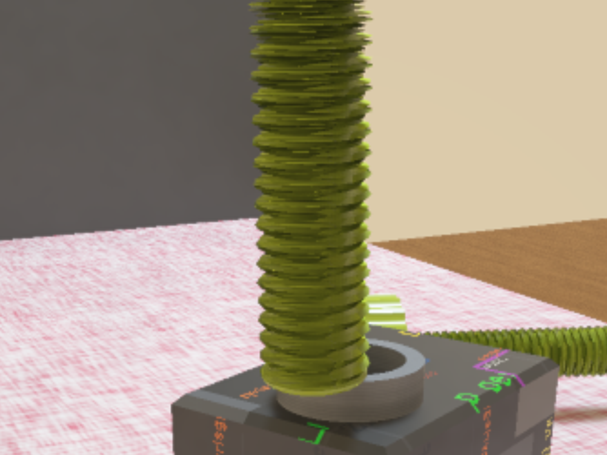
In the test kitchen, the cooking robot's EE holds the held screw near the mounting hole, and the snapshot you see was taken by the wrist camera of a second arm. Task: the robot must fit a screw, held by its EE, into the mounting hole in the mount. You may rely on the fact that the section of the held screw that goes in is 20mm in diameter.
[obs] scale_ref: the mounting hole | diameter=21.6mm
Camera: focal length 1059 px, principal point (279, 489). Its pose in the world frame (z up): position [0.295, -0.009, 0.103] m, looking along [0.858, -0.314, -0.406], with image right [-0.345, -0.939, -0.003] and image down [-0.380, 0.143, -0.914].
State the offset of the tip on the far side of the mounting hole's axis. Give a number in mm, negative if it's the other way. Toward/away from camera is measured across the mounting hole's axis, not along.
-14

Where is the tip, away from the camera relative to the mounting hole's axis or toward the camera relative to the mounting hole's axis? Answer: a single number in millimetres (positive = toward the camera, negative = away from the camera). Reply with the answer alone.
+14

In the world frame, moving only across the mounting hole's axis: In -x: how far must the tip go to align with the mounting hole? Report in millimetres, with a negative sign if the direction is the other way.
-10

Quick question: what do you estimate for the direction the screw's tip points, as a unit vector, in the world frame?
[0.06, -0.05, -1.00]

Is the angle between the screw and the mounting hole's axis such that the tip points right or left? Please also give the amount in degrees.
1° right

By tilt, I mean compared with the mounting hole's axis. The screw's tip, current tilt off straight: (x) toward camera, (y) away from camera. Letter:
y

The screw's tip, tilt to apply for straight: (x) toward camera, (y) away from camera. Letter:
x

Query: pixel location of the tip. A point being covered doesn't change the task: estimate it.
(314, 376)

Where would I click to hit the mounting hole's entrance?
(350, 358)

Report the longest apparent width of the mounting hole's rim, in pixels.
111

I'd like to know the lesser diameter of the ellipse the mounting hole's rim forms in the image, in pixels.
32

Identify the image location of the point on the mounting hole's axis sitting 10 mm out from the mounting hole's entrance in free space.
(352, 307)

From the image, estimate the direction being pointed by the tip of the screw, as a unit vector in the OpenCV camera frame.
[0.03, 0.88, 0.47]

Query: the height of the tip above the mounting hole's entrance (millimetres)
1

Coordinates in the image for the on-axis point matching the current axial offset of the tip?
(350, 354)
